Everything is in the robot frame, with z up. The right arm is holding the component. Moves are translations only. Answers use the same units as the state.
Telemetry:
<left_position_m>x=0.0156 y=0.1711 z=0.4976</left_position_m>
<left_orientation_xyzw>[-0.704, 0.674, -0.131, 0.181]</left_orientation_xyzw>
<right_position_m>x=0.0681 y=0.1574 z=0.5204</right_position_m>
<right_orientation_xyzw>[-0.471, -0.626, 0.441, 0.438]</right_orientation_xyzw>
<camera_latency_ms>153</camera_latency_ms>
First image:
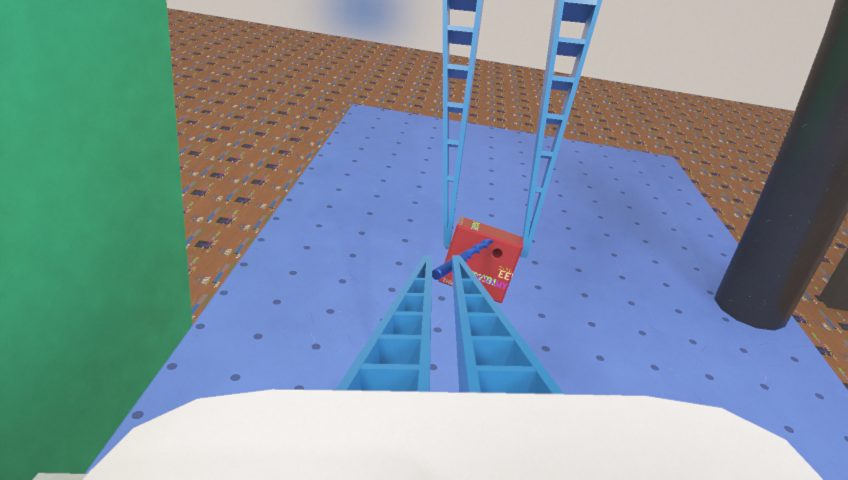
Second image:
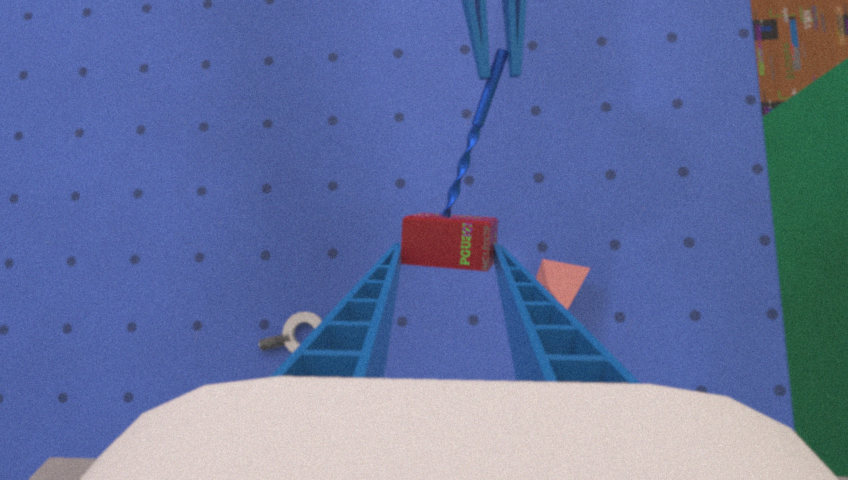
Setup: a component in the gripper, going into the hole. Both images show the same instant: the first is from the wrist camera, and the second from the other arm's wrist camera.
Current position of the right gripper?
x=0.0681 y=0.1574 z=0.5204
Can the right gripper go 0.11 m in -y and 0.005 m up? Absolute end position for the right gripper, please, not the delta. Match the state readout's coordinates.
x=0.0681 y=0.0474 z=0.5254
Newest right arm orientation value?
[-0.471, -0.626, 0.441, 0.438]
